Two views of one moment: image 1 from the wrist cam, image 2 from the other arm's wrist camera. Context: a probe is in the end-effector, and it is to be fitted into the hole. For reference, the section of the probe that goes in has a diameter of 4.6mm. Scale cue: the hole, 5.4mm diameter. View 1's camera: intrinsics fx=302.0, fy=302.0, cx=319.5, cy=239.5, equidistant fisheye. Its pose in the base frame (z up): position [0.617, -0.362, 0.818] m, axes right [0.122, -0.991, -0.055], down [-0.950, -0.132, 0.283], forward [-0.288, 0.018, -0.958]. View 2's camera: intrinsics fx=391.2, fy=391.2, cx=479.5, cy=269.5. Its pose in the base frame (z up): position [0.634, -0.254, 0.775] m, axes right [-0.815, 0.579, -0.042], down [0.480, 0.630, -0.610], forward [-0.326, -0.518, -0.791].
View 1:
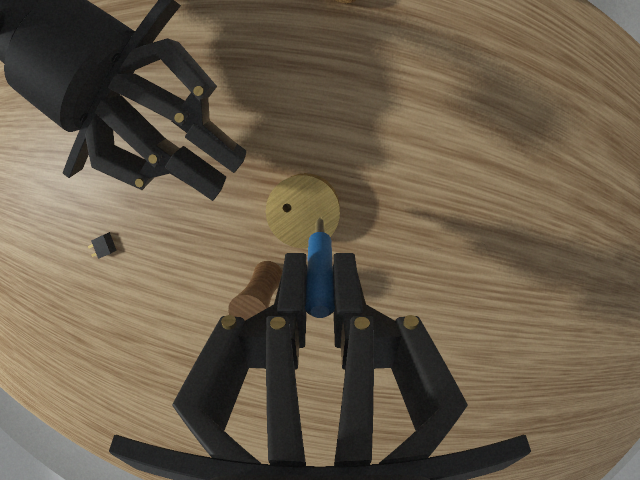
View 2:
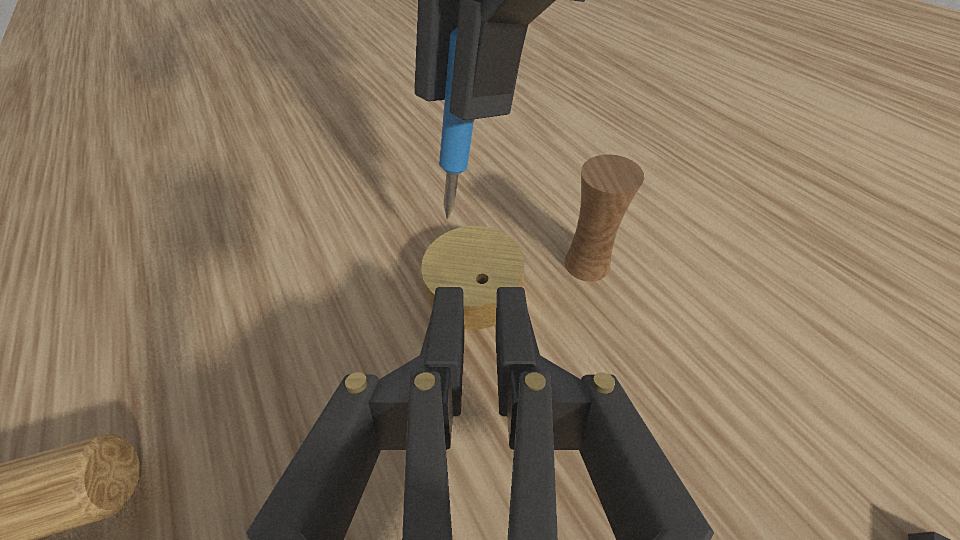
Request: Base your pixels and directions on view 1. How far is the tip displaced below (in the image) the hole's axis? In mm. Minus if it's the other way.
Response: +1.0

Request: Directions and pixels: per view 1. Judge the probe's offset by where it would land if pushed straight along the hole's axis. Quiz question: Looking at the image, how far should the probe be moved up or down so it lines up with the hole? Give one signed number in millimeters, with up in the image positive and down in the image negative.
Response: +1.0 mm

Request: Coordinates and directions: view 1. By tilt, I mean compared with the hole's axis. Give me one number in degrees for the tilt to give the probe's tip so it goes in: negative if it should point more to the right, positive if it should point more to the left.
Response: -3°

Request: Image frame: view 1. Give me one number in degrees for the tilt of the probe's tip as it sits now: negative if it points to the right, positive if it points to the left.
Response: +3°

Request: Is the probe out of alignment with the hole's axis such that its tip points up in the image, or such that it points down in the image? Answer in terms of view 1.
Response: Up

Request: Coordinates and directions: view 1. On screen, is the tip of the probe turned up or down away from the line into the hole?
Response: up
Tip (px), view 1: (319, 216)
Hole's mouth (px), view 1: (287, 208)
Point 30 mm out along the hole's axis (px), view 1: (277, 218)
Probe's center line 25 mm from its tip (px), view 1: (319, 243)
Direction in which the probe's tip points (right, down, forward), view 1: [0.00, -0.56, 0.83]
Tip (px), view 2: (447, 218)
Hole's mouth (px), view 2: (482, 278)
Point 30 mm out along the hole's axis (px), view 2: (478, 229)
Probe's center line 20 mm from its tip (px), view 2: (452, 173)
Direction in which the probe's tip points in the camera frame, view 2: [-0.15, 0.78, 0.61]
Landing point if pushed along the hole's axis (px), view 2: (452, 250)
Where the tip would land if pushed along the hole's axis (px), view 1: (321, 209)
